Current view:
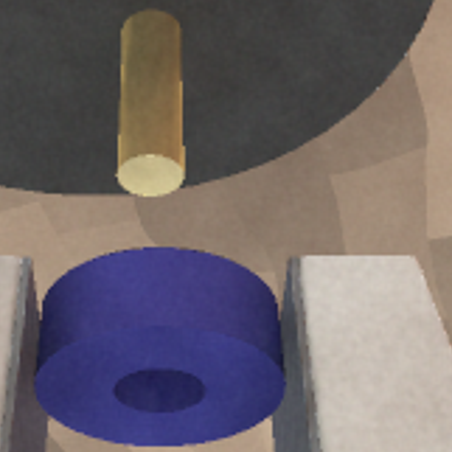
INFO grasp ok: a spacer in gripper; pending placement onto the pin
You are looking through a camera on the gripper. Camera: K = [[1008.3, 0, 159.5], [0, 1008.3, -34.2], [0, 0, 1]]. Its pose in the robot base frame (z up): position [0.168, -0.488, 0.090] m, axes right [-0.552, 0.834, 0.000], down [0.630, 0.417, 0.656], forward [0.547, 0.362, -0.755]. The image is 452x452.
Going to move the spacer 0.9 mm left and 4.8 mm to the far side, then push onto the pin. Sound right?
Not yet. That move goes the wrong way. Move the spacer 0.9 mm left and 4.8 mm to the near side. Then guide it straight on.
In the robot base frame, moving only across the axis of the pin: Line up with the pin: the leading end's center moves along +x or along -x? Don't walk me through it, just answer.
-x
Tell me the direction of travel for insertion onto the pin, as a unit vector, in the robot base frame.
[0.00, 0.00, -1.00]
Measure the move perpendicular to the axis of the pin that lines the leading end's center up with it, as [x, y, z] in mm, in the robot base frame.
[-3.6, -3.4, 0.0]
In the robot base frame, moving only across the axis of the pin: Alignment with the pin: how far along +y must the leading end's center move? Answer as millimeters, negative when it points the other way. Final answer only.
-3.4
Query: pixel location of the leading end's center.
[159, 312]
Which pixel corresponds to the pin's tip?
[150, 176]
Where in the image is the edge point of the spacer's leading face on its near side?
[160, 244]
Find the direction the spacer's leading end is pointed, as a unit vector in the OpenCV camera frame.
[0.00, -0.66, 0.76]
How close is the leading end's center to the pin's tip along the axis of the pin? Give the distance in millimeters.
10.8 mm
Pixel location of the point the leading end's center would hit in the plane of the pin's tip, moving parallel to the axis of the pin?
[159, 207]
